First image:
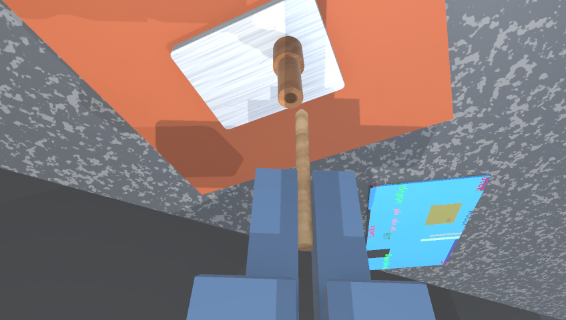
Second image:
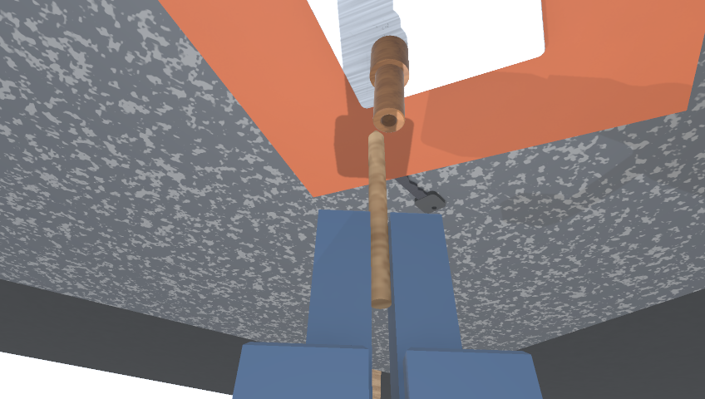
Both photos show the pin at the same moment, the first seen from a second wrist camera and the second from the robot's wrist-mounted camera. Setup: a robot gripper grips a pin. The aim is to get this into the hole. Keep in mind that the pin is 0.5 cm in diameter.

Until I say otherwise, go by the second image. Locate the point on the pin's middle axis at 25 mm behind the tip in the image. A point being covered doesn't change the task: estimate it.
[377, 189]
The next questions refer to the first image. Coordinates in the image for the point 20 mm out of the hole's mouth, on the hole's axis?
[292, 130]
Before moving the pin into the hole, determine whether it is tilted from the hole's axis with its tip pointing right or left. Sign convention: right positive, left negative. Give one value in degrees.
+3
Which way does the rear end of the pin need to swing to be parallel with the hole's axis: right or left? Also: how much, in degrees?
3 degrees right
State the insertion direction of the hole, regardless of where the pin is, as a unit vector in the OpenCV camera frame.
[-0.02, -0.73, 0.68]
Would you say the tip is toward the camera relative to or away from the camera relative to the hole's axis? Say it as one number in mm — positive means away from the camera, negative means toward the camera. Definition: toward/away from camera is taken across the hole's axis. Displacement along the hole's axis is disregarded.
+1
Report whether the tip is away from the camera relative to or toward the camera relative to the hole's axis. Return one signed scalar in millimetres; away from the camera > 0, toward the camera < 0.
+1
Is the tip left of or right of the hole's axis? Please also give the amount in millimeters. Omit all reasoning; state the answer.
4 mm right
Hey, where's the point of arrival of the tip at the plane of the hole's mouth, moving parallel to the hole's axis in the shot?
[300, 100]
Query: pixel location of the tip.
[301, 110]
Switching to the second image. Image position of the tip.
[376, 132]
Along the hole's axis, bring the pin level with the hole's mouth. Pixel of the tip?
[376, 118]
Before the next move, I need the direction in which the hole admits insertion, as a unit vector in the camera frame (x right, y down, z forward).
[0.06, -0.78, 0.62]
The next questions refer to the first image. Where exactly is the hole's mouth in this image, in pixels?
[290, 98]
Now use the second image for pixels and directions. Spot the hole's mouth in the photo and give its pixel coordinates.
[388, 121]
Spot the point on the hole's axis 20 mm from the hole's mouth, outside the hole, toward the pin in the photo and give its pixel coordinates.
[388, 165]
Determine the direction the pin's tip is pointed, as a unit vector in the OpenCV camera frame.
[0.02, -0.76, 0.65]
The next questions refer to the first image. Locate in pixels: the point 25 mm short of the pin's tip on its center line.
[302, 156]
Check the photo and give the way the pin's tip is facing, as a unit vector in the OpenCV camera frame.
[0.02, -0.76, 0.65]
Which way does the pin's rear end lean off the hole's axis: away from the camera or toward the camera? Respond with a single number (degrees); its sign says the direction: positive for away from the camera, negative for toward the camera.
+2
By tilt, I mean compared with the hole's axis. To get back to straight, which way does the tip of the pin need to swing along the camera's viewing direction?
Away from the camera
